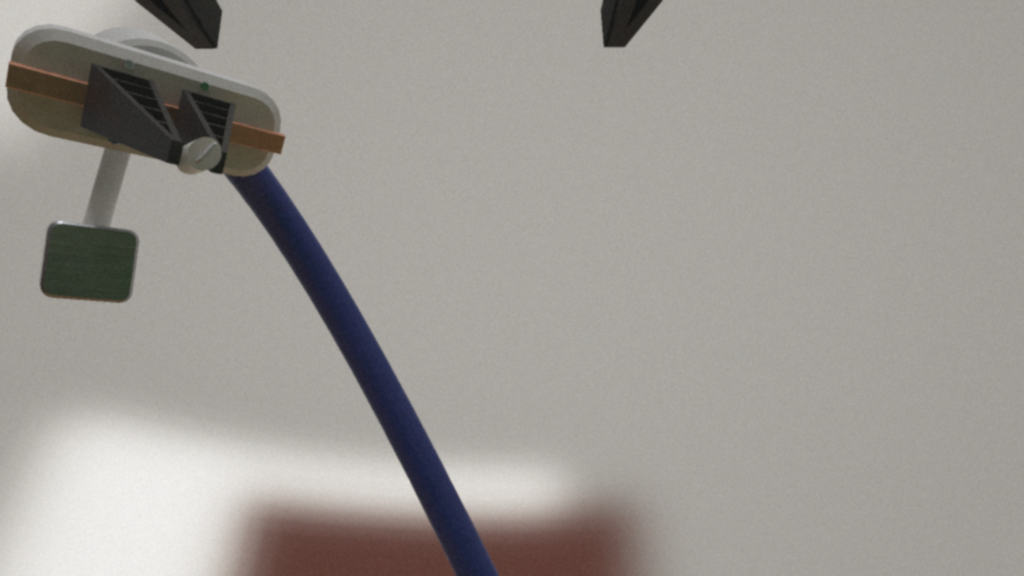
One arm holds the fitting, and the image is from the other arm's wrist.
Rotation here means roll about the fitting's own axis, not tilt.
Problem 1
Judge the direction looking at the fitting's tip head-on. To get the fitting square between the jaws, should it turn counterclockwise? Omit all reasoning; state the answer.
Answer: Yes
